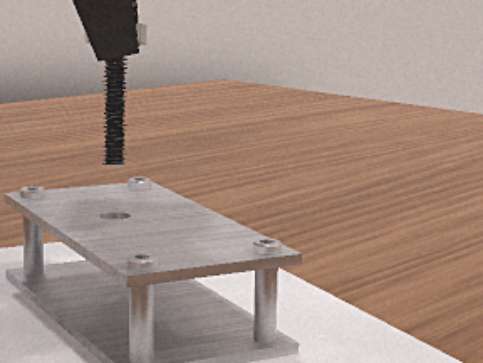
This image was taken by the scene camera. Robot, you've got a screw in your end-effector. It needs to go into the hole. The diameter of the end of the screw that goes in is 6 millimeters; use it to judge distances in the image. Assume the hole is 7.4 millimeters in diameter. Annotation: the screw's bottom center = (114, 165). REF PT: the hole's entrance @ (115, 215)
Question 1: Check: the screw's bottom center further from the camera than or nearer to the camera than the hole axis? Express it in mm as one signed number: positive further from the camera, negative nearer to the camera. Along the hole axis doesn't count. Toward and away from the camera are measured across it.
-0.4
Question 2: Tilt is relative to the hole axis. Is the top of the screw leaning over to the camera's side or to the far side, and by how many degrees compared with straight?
To the far side, 9 degrees.
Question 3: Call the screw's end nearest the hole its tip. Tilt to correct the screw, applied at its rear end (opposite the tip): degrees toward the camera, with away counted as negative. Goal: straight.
9°
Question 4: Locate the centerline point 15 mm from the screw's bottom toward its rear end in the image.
(115, 101)
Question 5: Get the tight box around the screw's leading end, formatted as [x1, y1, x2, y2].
[101, 165, 126, 166]
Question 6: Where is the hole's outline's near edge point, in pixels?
(115, 219)
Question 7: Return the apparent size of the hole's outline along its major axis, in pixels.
31
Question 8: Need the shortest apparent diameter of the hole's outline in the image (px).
7
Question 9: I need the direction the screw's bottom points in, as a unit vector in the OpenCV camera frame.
[-0.02, 1.00, 0.05]
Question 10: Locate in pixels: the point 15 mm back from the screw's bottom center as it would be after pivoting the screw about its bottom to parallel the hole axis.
(114, 102)
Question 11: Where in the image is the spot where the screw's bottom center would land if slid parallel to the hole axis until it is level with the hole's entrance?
(114, 216)
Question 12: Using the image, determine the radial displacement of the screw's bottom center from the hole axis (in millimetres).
0.4
